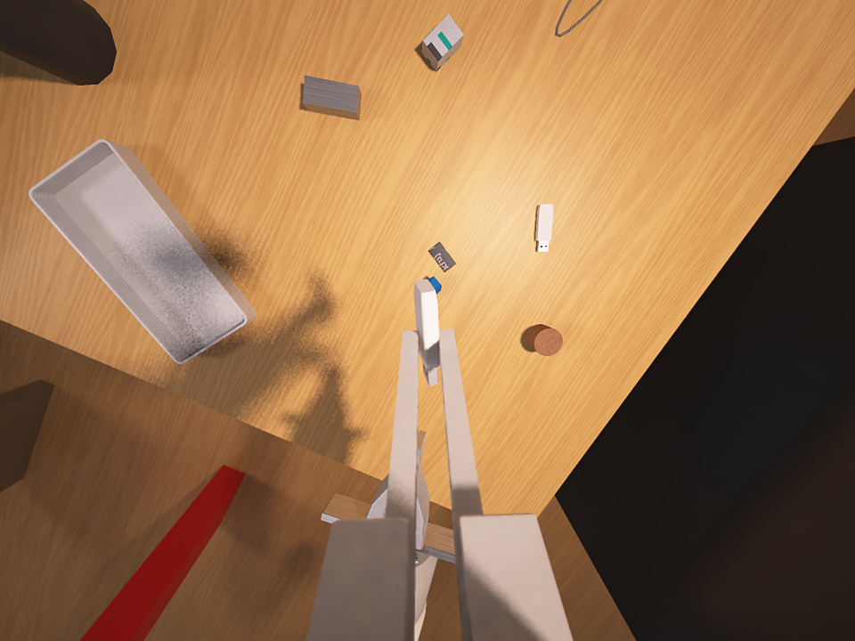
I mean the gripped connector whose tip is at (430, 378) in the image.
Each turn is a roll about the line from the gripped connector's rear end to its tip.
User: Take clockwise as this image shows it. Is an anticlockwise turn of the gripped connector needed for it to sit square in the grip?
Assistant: No

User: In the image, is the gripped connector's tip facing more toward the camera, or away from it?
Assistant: Away
